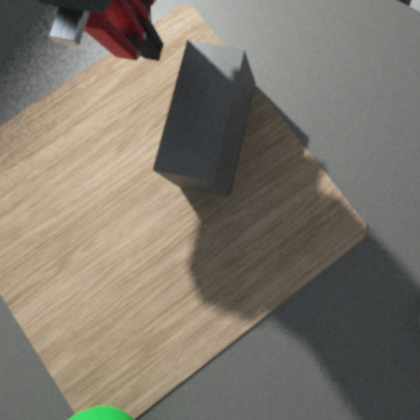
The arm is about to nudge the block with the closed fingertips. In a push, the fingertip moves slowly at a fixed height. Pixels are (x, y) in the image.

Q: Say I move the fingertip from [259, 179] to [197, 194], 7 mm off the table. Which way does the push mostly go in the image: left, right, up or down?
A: left

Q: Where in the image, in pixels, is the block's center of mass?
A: [209, 122]

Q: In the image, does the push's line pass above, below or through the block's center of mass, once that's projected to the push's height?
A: Below it

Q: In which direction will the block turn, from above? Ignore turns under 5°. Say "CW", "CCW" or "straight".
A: CW
